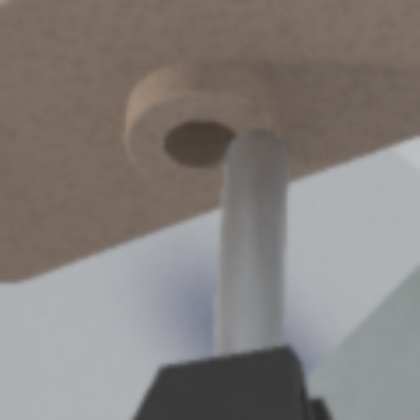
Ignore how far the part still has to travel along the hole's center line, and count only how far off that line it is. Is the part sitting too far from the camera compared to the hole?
No
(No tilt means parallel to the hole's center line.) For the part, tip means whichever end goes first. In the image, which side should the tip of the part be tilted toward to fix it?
Left
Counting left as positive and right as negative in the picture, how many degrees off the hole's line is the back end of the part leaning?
3°
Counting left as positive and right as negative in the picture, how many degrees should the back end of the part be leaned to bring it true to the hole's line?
-3°
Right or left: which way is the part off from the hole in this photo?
It's off to the right.
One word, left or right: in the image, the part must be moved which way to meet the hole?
left
